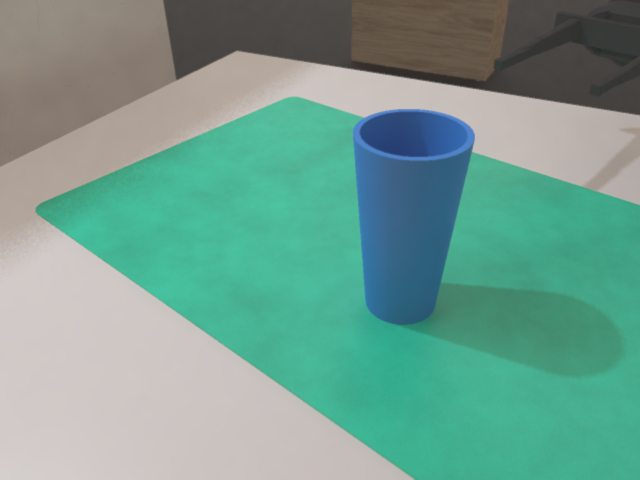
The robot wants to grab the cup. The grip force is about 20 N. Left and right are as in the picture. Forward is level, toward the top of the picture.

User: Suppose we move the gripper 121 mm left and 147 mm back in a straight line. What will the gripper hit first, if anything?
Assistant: The cup
